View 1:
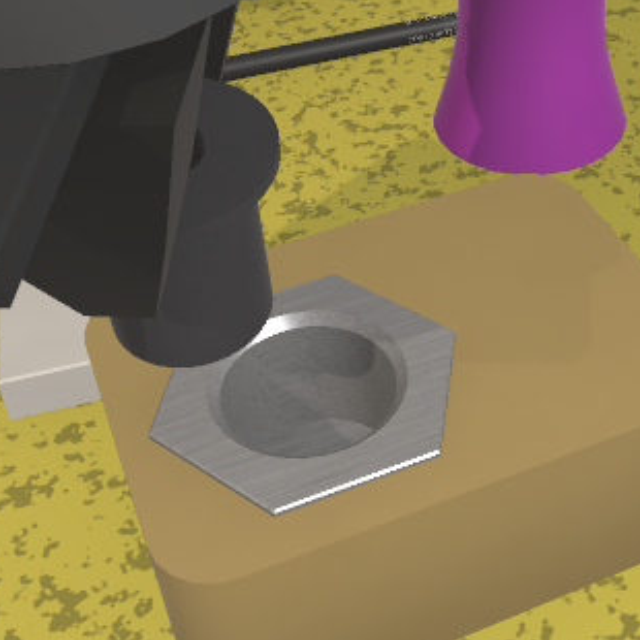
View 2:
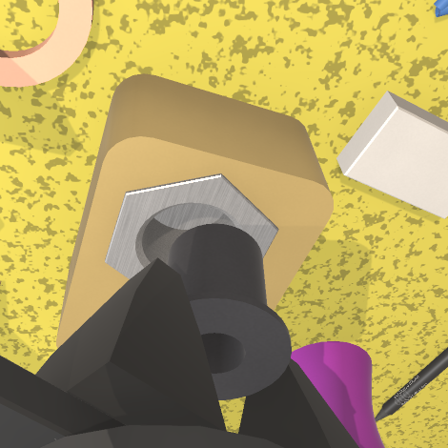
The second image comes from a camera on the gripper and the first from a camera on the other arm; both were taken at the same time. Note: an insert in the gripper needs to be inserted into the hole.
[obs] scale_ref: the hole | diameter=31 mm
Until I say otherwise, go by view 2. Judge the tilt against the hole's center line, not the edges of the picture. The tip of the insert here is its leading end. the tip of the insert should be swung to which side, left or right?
left
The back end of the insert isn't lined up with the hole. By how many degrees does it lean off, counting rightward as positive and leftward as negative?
-4°
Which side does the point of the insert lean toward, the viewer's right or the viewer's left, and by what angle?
The viewer's right, 4°
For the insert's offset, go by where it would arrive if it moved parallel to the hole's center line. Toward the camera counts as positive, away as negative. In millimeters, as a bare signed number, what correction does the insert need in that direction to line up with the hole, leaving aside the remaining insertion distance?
-15
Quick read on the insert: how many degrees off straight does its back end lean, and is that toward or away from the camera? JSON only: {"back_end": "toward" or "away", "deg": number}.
{"back_end": "toward", "deg": 3}
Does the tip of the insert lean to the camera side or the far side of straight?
It leans to the far side, by 3°.
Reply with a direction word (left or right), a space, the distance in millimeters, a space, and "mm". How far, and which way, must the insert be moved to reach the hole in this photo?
left 7 mm
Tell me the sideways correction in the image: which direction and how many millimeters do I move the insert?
Left, 7 mm
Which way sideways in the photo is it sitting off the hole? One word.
right
